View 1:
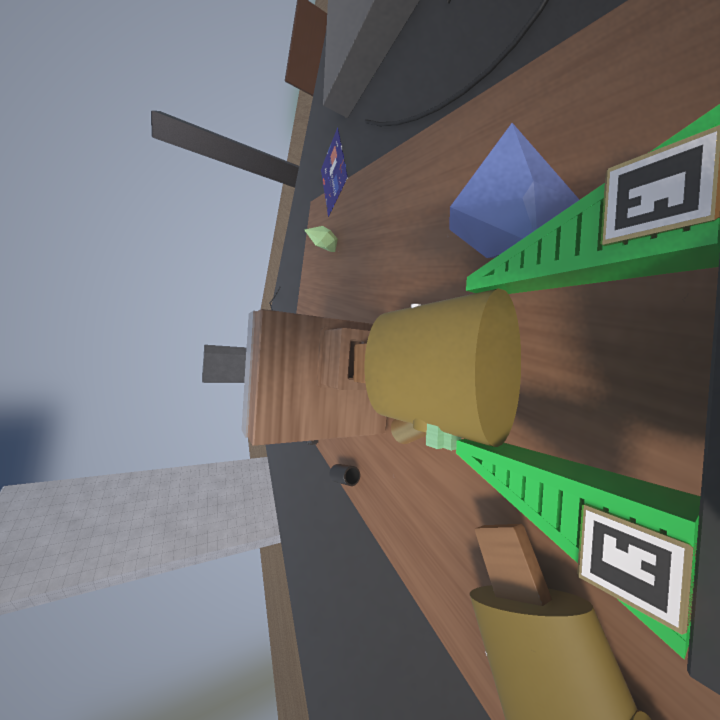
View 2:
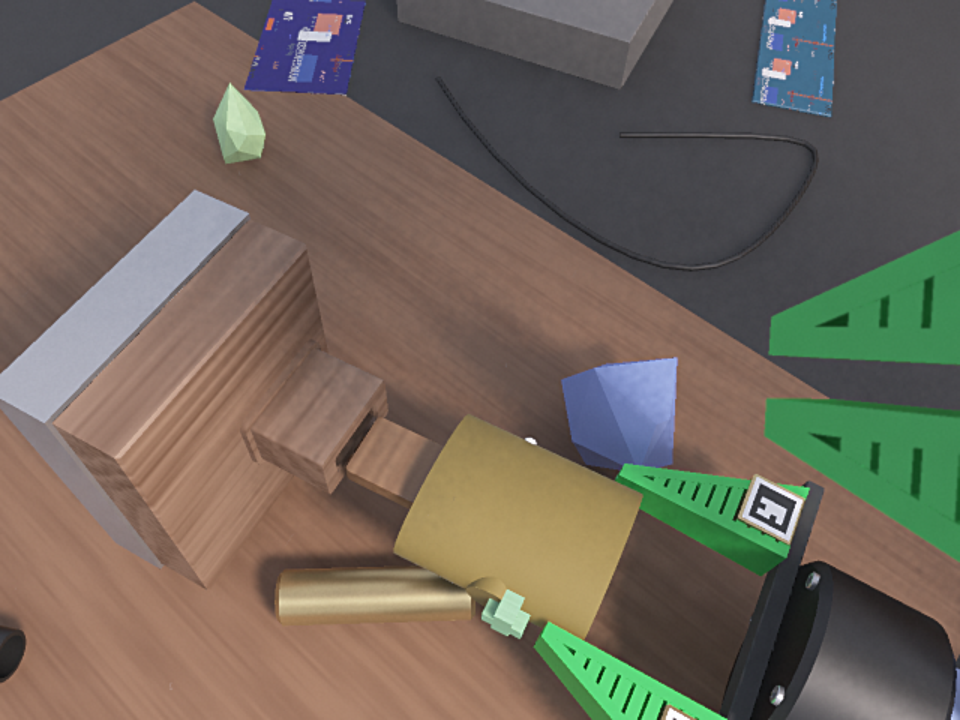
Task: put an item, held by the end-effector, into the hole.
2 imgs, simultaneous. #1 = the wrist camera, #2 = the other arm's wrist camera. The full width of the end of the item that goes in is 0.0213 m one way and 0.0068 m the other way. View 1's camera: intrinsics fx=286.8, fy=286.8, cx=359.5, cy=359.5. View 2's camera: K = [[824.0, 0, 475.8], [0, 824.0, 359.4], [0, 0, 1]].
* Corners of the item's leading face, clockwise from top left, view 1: [354, 345], [364, 345], [363, 380], [353, 380]
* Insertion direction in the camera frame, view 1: [-0.49, -0.04, 0.87]
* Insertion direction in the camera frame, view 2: [-0.88, -0.40, 0.25]
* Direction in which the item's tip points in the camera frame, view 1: [-0.54, -0.01, 0.84]

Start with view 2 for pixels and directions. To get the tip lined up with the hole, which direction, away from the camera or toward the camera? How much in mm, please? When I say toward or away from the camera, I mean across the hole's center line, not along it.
Away, 0.2 mm

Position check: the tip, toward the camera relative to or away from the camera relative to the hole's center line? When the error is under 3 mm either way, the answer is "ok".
ok
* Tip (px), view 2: [362, 446]

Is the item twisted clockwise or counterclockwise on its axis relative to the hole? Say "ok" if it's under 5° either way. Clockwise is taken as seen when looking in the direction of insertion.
ok

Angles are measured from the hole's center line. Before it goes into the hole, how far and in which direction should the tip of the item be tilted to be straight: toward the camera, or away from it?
4° away from the camera

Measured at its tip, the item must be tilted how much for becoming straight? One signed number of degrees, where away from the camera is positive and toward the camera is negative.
+4°
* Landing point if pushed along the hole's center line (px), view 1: [356, 362]
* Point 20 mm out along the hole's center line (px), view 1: [374, 361]
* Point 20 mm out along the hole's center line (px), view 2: [411, 464]

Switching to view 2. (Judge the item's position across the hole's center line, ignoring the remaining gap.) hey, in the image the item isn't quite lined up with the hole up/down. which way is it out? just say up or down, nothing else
down

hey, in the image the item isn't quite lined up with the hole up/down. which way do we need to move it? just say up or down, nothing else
up
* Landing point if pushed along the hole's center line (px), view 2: [354, 442]
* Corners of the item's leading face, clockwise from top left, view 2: [378, 416], [378, 426], [346, 476], [345, 467]
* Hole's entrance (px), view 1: [355, 359]
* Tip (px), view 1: [358, 363]
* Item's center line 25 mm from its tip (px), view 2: [432, 480]
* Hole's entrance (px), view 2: [357, 437]
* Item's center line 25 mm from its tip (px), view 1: [385, 364]

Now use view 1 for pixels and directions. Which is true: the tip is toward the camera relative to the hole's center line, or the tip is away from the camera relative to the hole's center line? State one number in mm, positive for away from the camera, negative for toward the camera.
0.6
